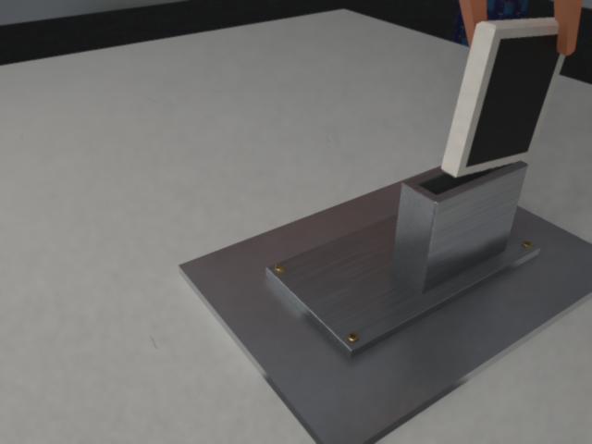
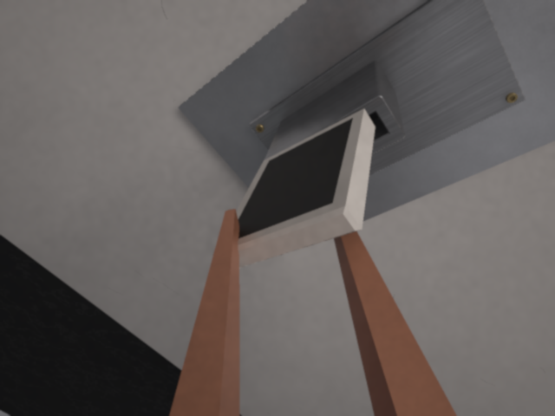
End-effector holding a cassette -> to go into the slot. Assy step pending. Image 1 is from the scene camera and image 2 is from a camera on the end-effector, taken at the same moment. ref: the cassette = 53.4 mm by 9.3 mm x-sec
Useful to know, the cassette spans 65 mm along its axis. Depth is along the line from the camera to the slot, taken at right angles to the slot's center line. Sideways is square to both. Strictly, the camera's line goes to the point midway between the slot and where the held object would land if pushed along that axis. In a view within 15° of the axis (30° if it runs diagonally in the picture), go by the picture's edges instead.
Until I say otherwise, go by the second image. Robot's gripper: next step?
Swing the cassette's rear end 4.3° to the right and 3.2° nearer to the camera, pivoting on its leading end. Move the cassette 0.66 cm to the right and 0.87 cm further from the camera. Then slide it straight in.

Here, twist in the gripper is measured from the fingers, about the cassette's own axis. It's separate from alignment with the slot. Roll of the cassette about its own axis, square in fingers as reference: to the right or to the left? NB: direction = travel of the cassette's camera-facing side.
left
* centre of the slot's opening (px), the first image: (467, 172)
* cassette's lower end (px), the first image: (487, 165)
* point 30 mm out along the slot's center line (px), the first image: (478, 116)
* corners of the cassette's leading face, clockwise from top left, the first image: (444, 171), (515, 153), (526, 159), (455, 177)
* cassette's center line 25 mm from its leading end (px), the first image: (501, 114)
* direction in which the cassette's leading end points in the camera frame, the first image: [-0.09, 0.85, 0.52]
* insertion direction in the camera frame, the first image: [0.00, 0.83, 0.56]
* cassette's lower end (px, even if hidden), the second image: (315, 143)
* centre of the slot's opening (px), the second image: (328, 152)
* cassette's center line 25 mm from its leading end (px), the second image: (304, 174)
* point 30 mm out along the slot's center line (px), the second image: (323, 187)
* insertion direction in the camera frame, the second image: [0.19, -0.59, 0.79]
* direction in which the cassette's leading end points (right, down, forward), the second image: [0.27, -0.61, 0.74]
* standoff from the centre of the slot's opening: 0.93 cm
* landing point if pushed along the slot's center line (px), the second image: (317, 134)
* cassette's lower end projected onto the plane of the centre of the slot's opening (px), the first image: (483, 182)

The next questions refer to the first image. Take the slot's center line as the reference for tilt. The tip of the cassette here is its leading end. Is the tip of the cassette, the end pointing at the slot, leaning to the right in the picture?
No

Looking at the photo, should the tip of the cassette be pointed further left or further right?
It should be pointed further right.
